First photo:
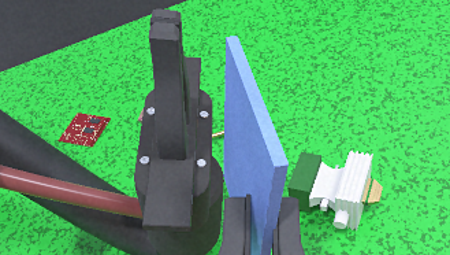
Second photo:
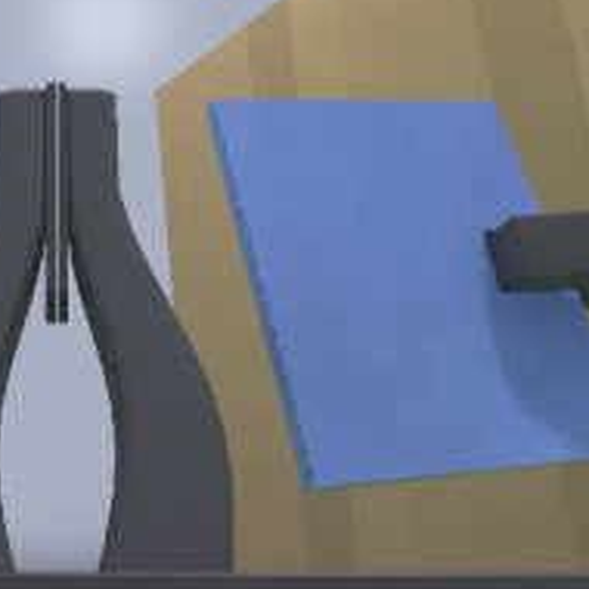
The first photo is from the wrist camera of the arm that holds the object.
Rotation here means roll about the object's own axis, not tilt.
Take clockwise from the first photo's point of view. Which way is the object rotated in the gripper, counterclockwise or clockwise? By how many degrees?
5 deg clockwise
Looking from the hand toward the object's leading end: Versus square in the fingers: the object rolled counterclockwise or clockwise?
clockwise
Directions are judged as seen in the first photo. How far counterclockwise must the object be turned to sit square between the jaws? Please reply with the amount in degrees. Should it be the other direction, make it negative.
5
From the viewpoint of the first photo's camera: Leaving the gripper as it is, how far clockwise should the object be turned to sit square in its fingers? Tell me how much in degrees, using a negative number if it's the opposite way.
-5
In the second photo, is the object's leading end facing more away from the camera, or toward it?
toward
